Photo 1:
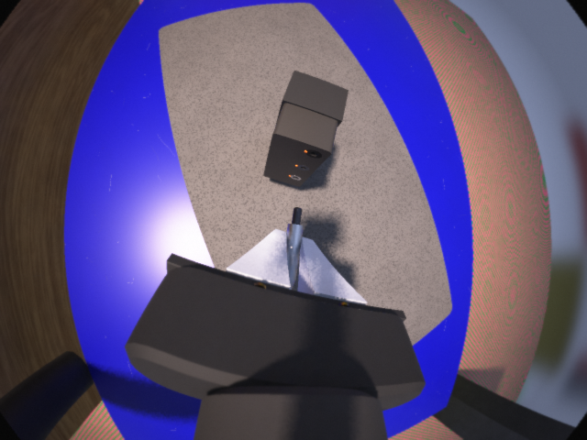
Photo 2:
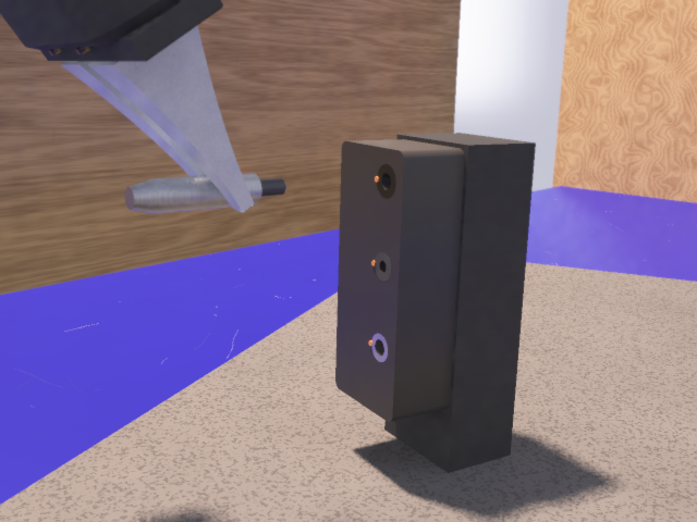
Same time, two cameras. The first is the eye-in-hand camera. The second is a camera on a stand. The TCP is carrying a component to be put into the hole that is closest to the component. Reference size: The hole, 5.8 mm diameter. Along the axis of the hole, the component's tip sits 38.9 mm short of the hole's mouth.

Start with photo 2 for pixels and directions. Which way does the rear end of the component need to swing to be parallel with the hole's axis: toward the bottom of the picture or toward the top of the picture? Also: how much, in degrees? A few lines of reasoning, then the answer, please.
Tip at (282, 186)
50 mm back along its center line: (134, 198)
If it were straight, that would be at (126, 195)
The difference has a component of 3.1 px toward the bottom of the picture
At about 3.54 px/mm, that's 3.1 / 3.54 = 0.9 mm
Its rear end leans asin(0.9 / 50) = 1° that way, so its tip points toward the top of the picture
=> up, 1 deg
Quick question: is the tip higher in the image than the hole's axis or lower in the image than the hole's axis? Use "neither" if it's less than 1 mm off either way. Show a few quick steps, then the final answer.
Tip at (282, 186), hole at (386, 181)
Gap along the axis ≈ 38.9 mm
Pushed straight in, it lands at (384, 180)
Its miss has a component of 0.9 px toward the top of the picture
Scale that way ≈ 2.94 px/mm
Offset = 0.9 / 2.94 = 0.3 mm
=> neither
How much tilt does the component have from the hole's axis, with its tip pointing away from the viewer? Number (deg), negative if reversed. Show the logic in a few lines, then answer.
If it were straight, the component would be seen about 63° from end-on
It's seen about 57° from end-on
Its rear end leans 63 - 57 = 6° toward the viewer, so its tip points away from the viewer
=> 6
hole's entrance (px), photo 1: (313, 154)
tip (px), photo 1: (298, 207)
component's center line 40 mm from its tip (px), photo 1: (289, 271)
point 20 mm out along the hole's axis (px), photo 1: (306, 180)
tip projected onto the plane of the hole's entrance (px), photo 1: (312, 153)
